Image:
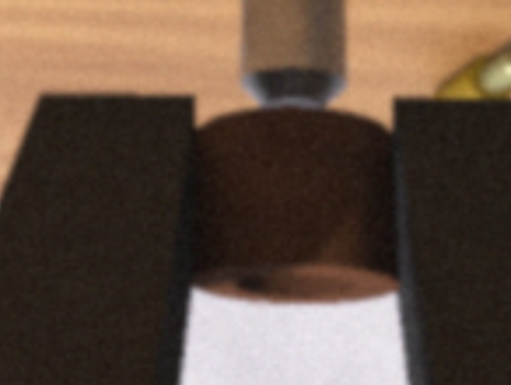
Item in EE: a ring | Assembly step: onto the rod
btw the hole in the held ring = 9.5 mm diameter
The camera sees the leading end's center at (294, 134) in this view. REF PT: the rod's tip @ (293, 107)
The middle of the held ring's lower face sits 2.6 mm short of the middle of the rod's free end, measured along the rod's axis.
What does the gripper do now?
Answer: Move the ring 1.3 mm to the far side. Then guide it straight on.
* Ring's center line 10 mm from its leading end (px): (294, 261)
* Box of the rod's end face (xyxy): [263, 98, 324, 116]
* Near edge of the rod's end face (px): (293, 98)
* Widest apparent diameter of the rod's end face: 61 px
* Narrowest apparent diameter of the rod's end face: 18 px
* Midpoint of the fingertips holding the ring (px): (294, 164)
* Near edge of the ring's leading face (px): (294, 104)
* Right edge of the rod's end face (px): (324, 108)
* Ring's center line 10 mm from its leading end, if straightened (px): (294, 261)
